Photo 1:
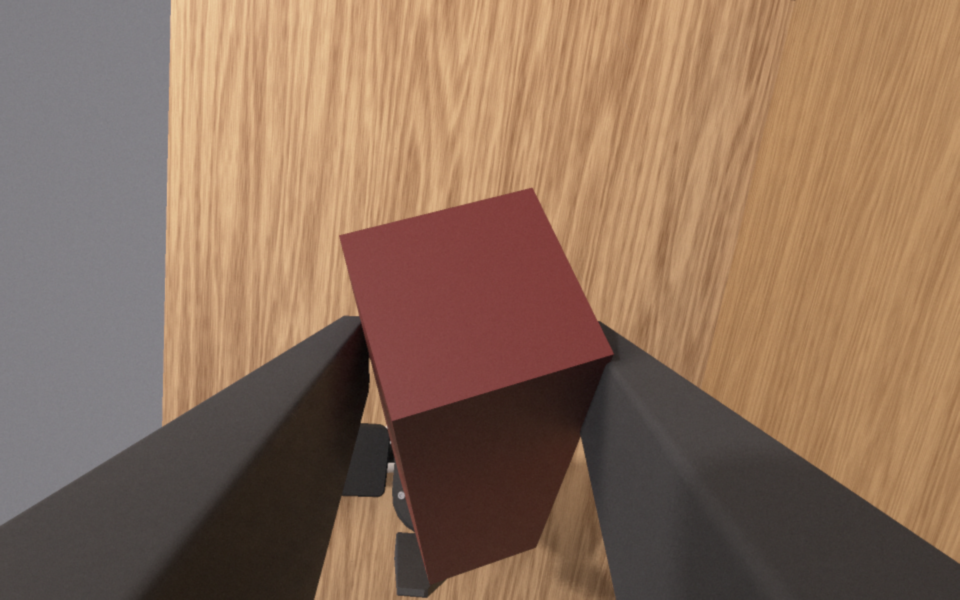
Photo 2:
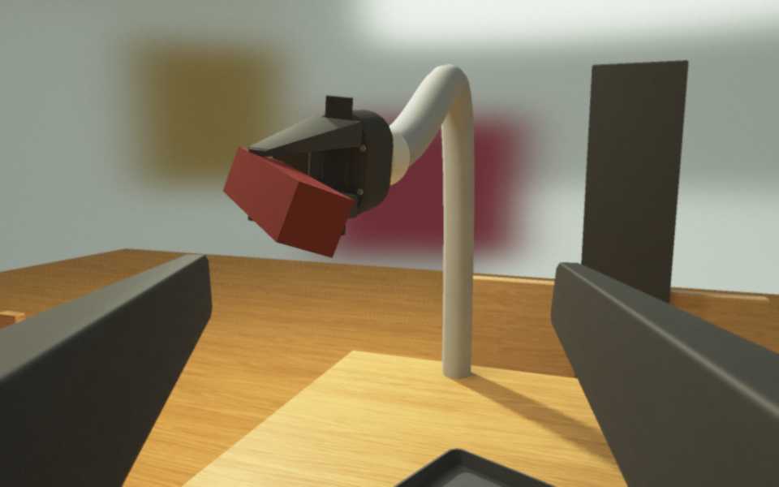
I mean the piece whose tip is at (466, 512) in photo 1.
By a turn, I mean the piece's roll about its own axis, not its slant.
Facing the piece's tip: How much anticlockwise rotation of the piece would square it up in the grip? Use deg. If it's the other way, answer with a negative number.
19

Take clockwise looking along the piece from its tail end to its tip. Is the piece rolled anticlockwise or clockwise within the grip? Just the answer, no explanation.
anticlockwise

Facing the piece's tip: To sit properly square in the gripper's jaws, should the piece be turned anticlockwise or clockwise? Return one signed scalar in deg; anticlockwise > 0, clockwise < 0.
19

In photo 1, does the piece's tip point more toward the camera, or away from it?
away

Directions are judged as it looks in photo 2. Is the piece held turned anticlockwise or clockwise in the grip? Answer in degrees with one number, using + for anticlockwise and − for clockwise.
-19
